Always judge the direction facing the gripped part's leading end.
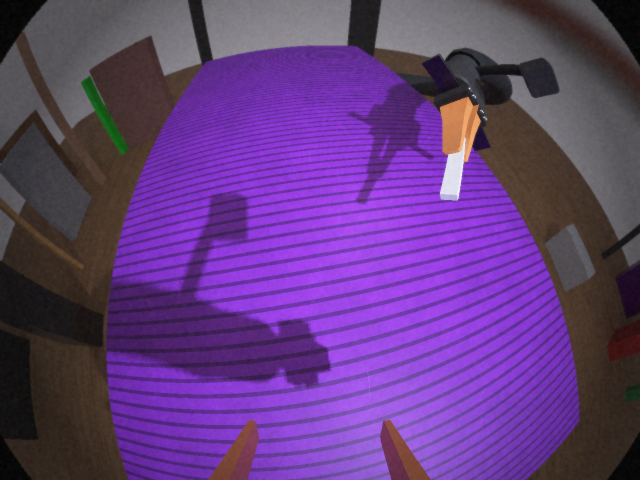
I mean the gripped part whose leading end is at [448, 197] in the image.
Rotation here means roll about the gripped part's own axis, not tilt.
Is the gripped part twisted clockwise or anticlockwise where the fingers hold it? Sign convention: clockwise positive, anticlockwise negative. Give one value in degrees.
+17
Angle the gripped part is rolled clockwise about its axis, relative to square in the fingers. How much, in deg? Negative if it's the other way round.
+17
